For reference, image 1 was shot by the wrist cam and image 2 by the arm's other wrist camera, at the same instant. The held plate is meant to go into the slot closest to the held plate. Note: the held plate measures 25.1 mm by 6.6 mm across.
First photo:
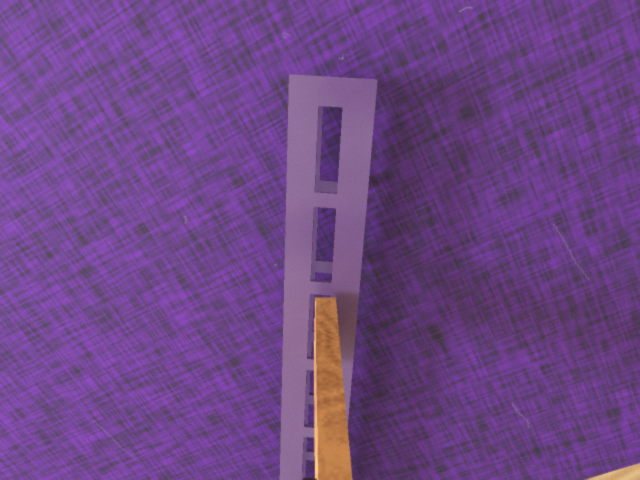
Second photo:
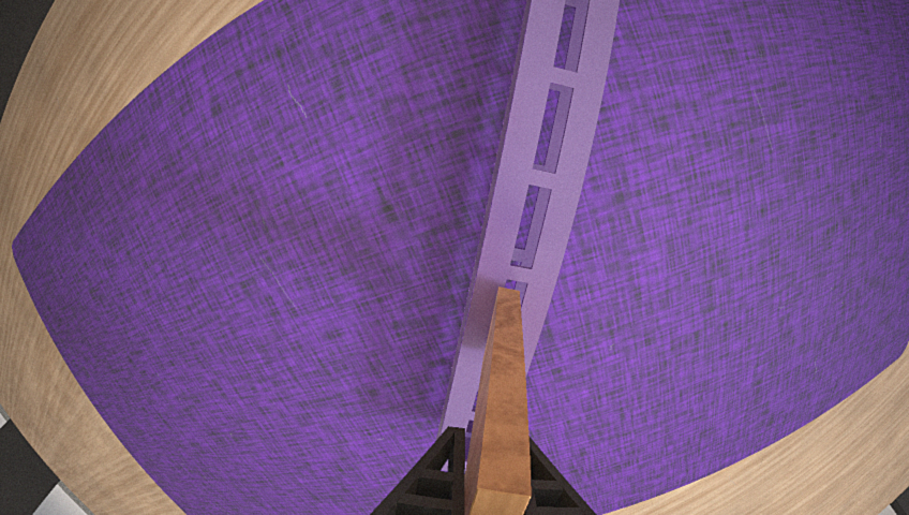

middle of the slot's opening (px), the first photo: (318,328)
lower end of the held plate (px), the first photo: (324,328)
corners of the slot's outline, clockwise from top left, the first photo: (309,293), (330,295), (326,360), (306,358)
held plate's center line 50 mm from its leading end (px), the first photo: (330,462)
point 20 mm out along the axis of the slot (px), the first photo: (312,362)
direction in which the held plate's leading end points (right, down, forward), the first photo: [-0.04, -0.44, 0.90]
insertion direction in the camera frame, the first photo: [0.07, -0.33, 0.94]
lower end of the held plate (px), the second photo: (500,325)
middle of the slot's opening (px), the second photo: (508,316)
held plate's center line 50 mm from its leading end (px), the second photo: (494,418)
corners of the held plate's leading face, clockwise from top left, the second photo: (498,286), (519,290), (502,361), (483,357)
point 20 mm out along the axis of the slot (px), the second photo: (513,350)
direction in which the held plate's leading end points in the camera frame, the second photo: [0.13, -0.22, 0.97]
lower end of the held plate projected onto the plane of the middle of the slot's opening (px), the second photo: (500,320)
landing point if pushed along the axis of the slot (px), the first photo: (325,323)

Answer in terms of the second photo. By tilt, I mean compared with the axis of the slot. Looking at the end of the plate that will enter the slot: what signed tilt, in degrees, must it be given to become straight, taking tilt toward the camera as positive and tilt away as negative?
8°

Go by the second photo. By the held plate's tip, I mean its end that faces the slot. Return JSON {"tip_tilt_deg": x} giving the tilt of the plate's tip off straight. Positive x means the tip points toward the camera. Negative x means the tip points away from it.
{"tip_tilt_deg": -8}

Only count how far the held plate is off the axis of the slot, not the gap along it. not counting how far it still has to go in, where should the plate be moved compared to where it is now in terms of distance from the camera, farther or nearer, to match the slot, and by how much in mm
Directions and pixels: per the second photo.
nearer, 1.0 mm

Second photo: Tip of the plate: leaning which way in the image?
Right

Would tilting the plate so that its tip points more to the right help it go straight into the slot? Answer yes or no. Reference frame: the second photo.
no

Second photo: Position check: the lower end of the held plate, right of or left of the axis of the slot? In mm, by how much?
left, 2.7 mm

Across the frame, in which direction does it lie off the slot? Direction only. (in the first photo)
right

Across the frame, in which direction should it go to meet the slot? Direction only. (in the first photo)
left

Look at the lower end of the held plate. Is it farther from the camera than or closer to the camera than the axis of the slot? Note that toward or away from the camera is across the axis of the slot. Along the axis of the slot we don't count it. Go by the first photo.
closer

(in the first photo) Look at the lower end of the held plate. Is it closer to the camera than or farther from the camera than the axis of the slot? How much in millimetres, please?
closer, 2.1 mm
